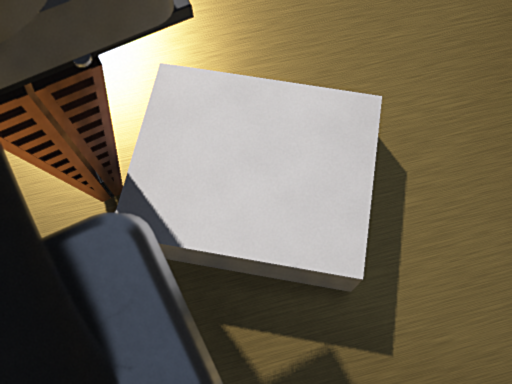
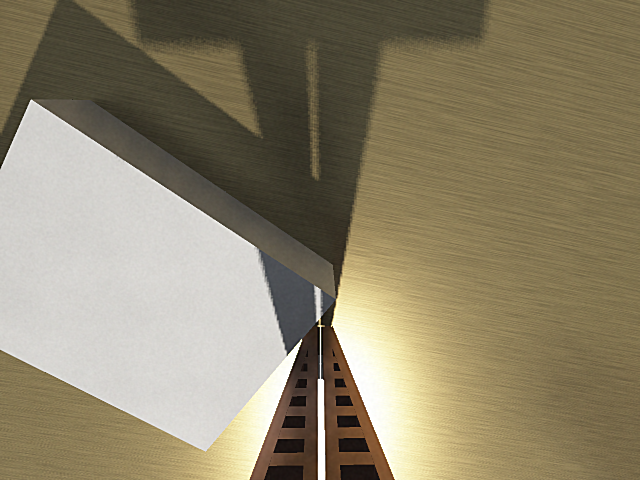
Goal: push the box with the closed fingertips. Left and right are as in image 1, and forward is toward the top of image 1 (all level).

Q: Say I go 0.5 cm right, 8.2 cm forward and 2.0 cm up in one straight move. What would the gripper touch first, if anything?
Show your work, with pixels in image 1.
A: Path of the gripper's tip: (108, 187) to (126, 13)
Height above the table: 0.6 cm to 2.6 cm
Nothing is in the way.
Answer: Nothing
